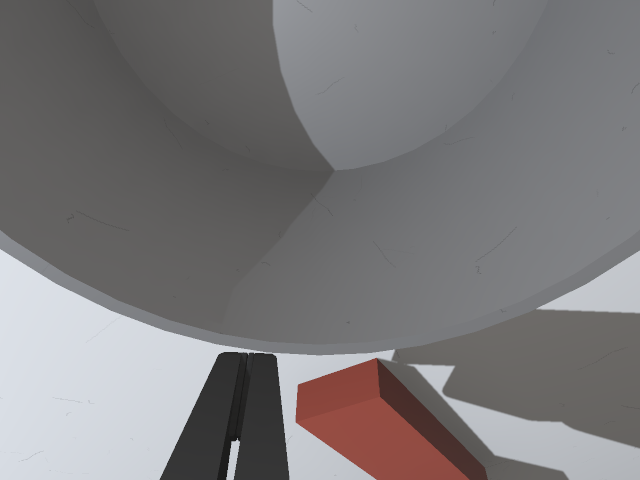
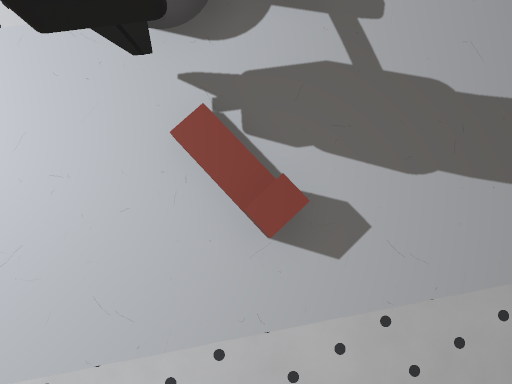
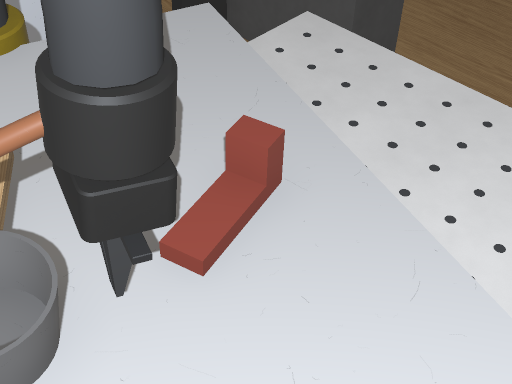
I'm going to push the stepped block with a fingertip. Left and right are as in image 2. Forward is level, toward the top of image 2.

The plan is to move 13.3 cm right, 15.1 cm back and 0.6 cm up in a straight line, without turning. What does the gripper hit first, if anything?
The stepped block
